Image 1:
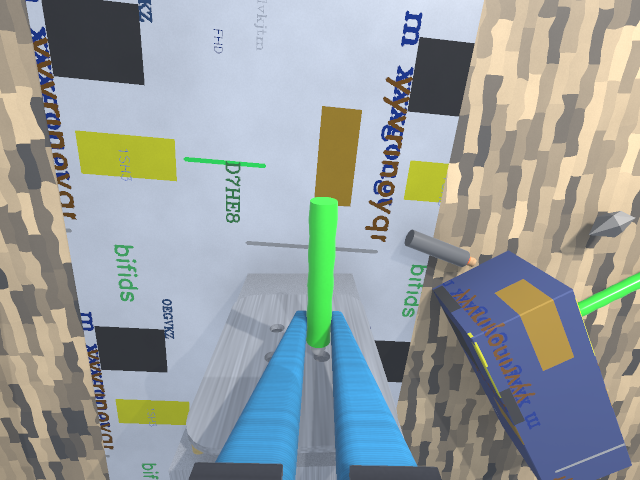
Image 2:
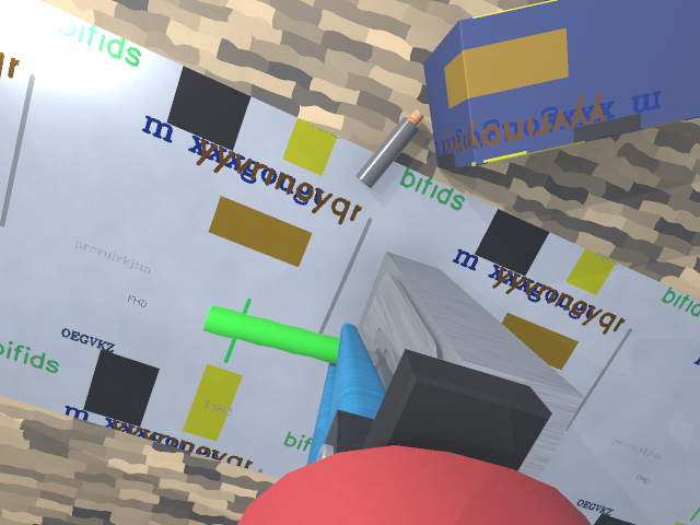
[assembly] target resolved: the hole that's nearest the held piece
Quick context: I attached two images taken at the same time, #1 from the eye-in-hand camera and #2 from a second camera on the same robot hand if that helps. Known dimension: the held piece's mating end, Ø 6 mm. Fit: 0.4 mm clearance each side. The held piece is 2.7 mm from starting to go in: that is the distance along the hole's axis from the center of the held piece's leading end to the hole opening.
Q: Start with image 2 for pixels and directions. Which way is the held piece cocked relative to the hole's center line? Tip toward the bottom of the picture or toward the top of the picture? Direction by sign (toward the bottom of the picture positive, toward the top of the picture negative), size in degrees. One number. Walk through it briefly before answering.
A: Tip at (376, 360)
50 mm back along its center line: (246, 327)
If it were straight, that would be at (248, 324)
The difference has a component of 4.1 px toward the bottom of the picture
At about 2.87 px/mm, that's 4.1 / 2.87 = 1.4 mm
Its rear end leans asin(1.4 / 50) = 2° that way, so its tip points toward the top of the picture
=> -2
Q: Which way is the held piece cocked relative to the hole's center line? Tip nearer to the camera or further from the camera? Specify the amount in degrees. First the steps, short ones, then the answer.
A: If it were straight, the held piece would be seen about 74° from end-on
It's seen about 69° from end-on
Its rear end leans 74 - 69 = 5° nearer to the camera, so its tip points further from the camera
=> further, 5°
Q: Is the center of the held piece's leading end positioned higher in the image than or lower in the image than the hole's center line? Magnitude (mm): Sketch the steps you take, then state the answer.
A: Tip at (376, 360), hole at (384, 358)
Gap along the axis ≈ 2.7 mm
Pushed straight in, it lands at (382, 362)
Its miss has a component of 4.6 px toward the bottom of the picture
Scale that way ≈ 2.67 px/mm
Offset = 4.6 / 2.67 = 1.7 mm
=> lower, 1.7 mm
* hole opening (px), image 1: (321, 356)
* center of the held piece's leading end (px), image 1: (317, 351)
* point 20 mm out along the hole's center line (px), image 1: (322, 313)
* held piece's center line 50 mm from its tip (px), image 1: (322, 238)
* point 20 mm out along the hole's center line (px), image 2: (334, 343)
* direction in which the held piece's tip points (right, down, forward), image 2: [0.93, 0.29, 0.22]
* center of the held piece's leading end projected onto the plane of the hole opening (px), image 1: (317, 357)
